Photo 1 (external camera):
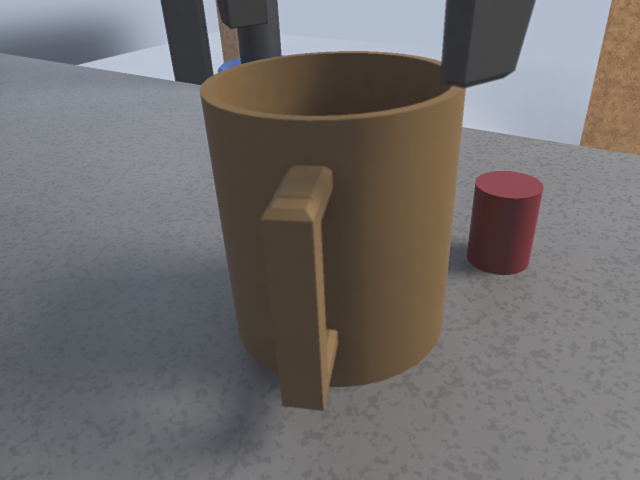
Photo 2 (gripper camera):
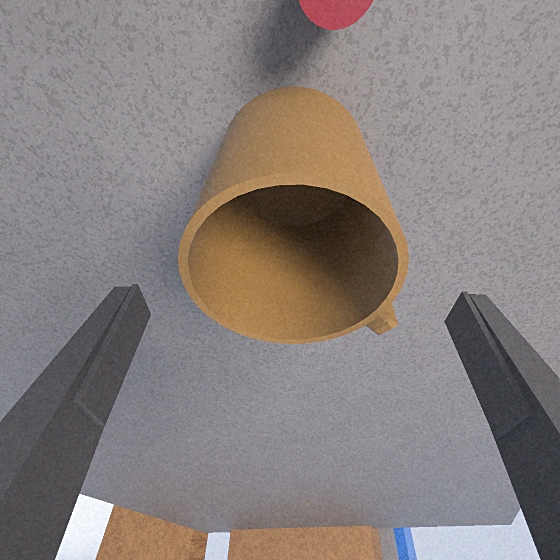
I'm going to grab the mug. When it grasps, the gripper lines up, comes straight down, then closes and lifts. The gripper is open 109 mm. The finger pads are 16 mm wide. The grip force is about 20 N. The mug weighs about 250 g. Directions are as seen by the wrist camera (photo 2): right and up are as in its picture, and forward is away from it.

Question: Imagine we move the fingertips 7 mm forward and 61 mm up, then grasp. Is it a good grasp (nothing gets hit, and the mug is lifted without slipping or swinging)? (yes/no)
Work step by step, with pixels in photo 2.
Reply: Open fingertips: (154, 138) and (442, 142)
Their height above the table: 58 mm
Way in: clear.
The fingers overlap it by 37 mm from their tips.
They meet a corner or a slope.
That's too steep for friction to hold.
Answer: no

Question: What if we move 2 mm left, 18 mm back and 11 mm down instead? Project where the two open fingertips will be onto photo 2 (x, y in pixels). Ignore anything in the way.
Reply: (113, 338) and (480, 347)

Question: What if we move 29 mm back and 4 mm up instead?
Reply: (99, 291) and (511, 300)

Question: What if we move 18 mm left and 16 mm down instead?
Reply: (94, 343) and (399, 351)
